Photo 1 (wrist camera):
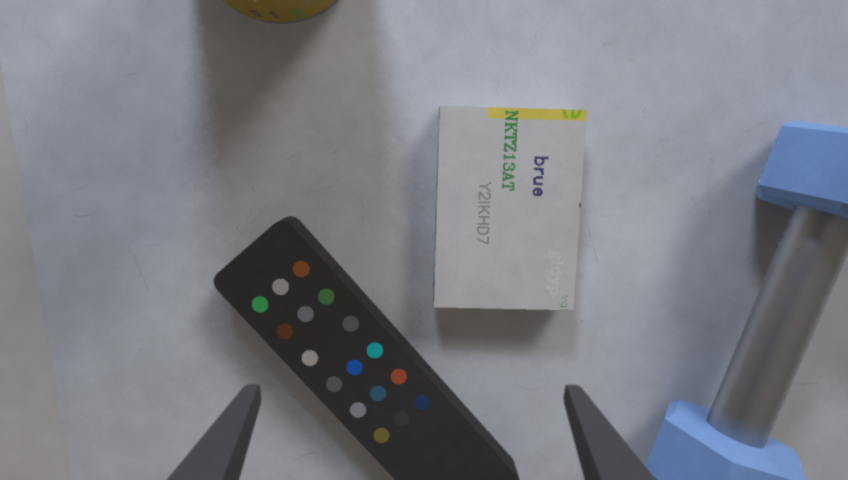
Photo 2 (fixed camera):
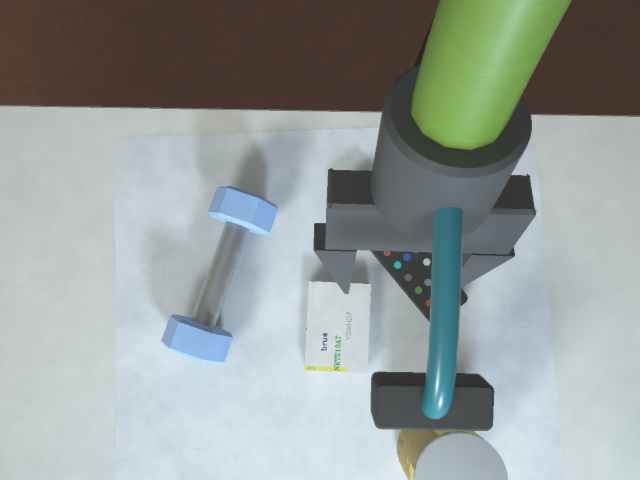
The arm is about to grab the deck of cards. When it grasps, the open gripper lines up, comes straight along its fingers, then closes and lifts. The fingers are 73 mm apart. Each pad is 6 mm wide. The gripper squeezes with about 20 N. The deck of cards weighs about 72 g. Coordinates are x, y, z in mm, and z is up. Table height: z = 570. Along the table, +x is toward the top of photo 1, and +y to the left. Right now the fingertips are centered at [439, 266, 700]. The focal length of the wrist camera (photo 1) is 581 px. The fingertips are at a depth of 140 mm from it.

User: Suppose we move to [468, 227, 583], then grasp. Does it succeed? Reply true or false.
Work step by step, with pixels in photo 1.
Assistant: Open fingertips: [418, 214] and [586, 215]
Their height above the table: 13 mm
Way in: clear.
The fingers overlap it by 6 mm from their tips.
Width at the pads: 60 mm
Once gripped, the pads press on it head-on.
Weight: about 72 g
Center of mass: [505, 208]
The pads can hold that.
Answer: true
